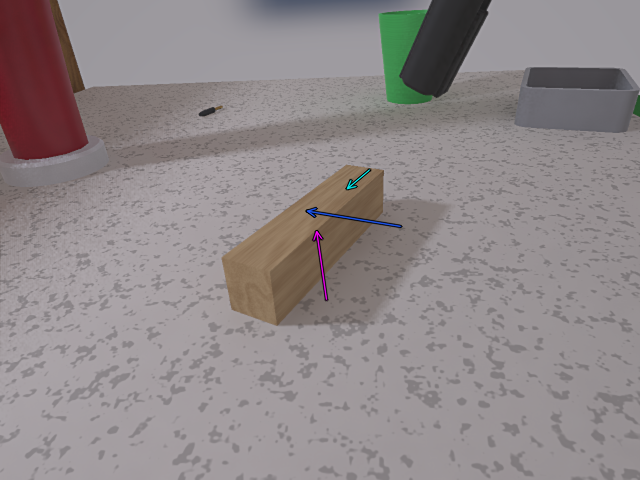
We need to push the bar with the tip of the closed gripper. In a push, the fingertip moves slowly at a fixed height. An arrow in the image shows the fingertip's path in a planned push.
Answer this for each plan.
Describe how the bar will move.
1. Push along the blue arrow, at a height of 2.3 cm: It slides, and turns counterclockwise by about 15° (seen from above).
